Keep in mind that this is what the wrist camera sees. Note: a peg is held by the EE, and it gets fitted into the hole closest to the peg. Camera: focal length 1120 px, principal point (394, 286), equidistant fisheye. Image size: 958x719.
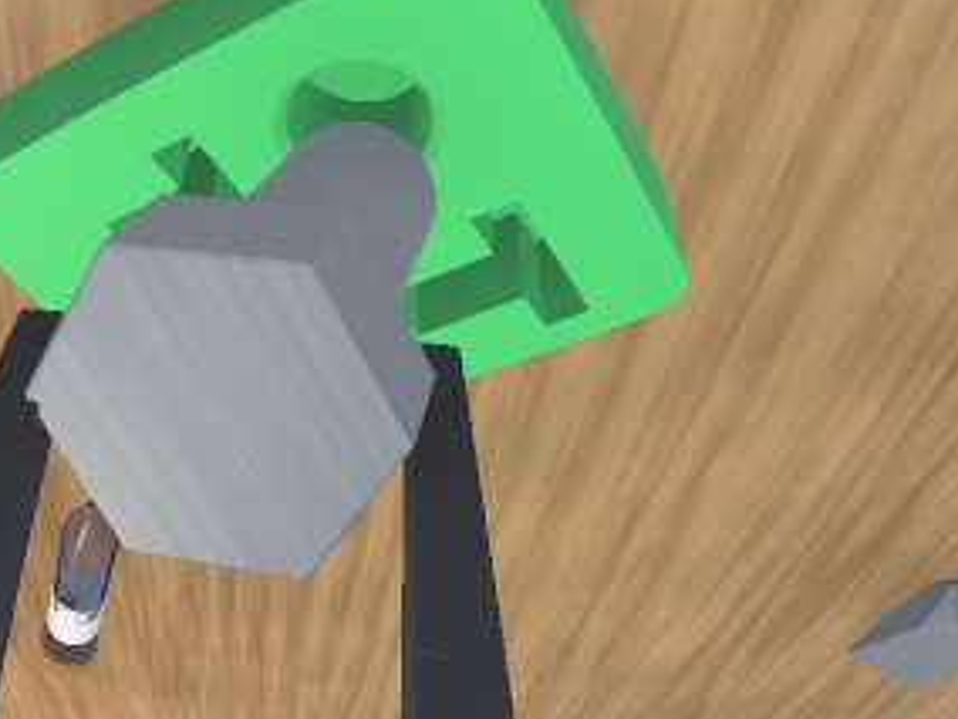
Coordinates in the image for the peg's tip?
(357, 198)
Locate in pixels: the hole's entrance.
(358, 128)
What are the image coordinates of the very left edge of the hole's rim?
(283, 124)
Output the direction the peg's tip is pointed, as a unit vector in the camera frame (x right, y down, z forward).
[0.17, -0.37, 0.91]
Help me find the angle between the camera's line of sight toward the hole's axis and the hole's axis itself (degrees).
38
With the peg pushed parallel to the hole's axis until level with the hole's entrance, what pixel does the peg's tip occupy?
(361, 124)
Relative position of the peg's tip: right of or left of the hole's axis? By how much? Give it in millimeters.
0.5 mm right
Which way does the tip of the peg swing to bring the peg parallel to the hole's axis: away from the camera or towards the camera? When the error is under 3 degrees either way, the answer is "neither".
towards
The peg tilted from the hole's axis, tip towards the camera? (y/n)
no
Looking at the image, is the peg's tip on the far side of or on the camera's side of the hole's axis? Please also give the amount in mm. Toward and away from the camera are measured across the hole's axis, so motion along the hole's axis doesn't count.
1.1 mm to the camera's side
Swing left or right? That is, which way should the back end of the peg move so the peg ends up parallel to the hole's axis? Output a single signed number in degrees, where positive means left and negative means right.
-11
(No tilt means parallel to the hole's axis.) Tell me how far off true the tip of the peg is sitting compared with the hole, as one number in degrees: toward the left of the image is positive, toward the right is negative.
-11°
